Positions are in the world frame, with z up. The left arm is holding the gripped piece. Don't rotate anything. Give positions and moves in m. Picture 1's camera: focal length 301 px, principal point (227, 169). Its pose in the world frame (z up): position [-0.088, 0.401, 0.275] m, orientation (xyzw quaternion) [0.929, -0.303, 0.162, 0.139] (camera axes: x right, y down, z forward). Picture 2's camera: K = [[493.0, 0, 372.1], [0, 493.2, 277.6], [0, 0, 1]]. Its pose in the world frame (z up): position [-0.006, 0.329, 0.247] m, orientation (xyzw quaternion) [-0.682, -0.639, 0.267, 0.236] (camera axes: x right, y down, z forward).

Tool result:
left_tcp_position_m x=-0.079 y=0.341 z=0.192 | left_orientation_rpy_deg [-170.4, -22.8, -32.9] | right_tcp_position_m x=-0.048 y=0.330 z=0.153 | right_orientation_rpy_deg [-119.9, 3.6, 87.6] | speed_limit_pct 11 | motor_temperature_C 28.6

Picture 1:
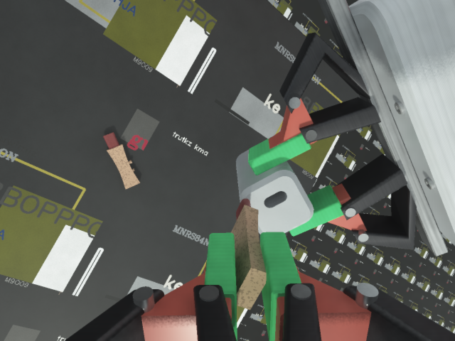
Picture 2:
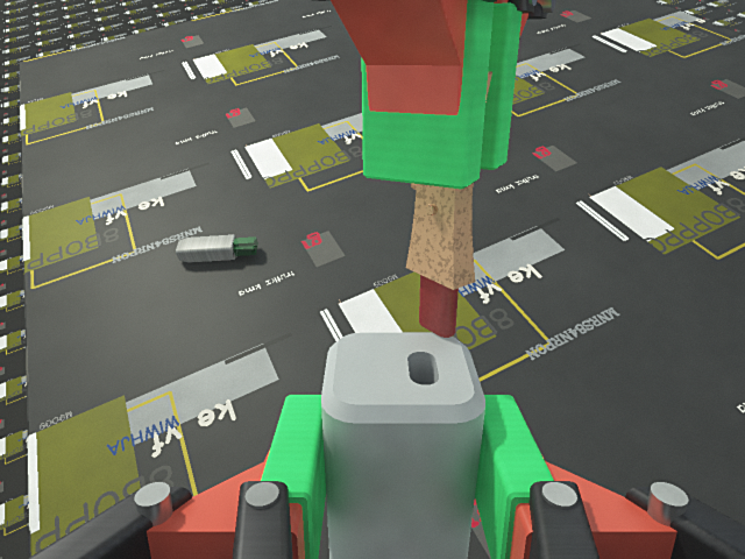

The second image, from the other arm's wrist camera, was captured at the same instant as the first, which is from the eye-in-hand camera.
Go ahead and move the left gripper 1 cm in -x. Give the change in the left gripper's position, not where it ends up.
x=-0.010 y=0.000 z=0.000
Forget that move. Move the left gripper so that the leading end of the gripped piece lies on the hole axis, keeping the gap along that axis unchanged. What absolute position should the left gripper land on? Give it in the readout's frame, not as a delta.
x=-0.067 y=0.337 z=0.198
